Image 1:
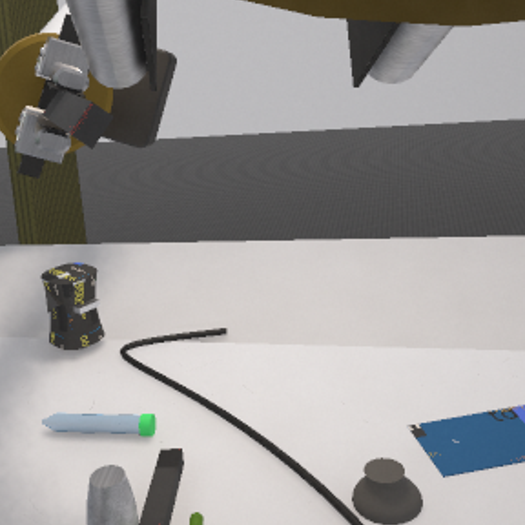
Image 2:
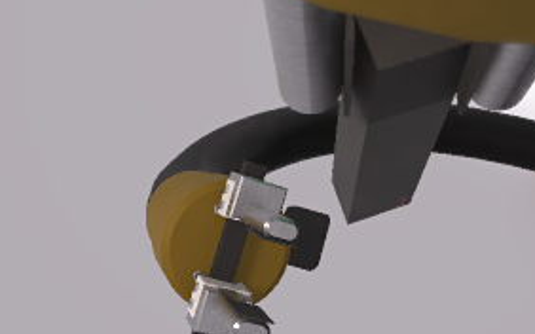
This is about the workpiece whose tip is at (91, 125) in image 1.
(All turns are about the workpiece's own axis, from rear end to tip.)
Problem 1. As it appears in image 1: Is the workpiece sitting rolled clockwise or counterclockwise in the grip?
Clockwise

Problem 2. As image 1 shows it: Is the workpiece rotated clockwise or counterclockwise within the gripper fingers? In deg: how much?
Clockwise, 18°

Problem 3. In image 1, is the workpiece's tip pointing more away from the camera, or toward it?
Toward

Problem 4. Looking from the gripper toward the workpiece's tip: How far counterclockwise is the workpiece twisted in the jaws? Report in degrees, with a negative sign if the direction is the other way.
+18

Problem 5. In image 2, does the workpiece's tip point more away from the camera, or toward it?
Away
